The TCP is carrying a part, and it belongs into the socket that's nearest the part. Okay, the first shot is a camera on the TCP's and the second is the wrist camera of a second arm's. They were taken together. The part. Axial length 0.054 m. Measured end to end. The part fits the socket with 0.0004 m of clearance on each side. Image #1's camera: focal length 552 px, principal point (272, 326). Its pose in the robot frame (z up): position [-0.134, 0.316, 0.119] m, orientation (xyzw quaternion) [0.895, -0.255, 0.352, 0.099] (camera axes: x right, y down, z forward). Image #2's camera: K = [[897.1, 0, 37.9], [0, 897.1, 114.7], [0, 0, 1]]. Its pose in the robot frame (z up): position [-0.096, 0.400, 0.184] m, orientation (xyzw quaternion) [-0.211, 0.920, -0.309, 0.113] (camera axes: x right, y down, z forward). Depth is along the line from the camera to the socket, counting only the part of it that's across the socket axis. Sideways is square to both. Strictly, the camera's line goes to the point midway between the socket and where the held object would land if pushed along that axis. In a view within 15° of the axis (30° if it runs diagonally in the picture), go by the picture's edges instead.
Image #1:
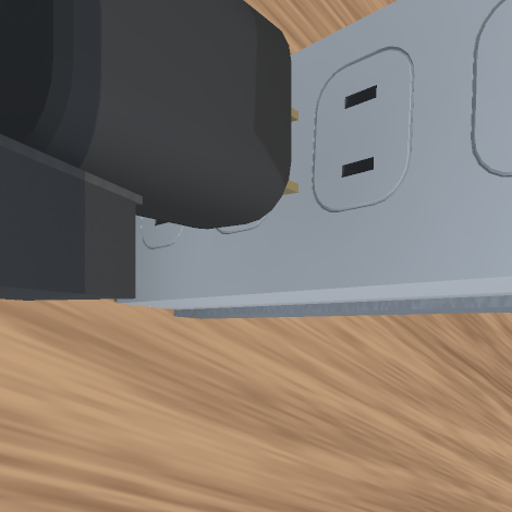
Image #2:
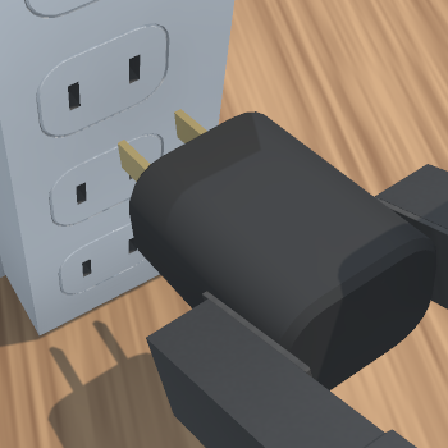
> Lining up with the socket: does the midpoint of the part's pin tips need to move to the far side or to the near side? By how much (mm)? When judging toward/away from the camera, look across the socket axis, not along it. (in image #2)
Near side, 10.5 mm
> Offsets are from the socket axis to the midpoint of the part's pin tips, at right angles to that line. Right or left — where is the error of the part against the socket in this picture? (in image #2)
Right
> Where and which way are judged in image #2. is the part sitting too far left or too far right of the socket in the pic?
too far right
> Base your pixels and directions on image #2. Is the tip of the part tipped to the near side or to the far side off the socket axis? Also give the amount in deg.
Far side, 10 deg
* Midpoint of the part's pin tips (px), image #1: (284, 155)
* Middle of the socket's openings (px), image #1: (358, 132)
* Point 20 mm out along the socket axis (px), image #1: (277, 92)
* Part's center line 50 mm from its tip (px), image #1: (22, 32)
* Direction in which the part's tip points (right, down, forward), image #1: [0.56, 0.00, 0.83]
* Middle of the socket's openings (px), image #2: (104, 82)
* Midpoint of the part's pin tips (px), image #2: (150, 137)
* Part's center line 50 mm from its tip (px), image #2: (344, 312)
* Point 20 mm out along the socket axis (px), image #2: (162, 159)
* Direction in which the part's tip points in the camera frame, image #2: [-0.48, -0.50, 0.72]
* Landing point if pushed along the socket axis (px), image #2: (126, 105)
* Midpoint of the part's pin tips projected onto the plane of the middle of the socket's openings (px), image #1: (318, 168)
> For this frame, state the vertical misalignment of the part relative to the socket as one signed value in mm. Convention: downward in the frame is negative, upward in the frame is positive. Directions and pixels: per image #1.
-8.6 mm
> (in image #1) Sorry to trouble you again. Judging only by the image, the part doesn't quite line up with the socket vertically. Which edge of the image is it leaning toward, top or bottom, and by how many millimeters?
Bottom, 8.6 mm
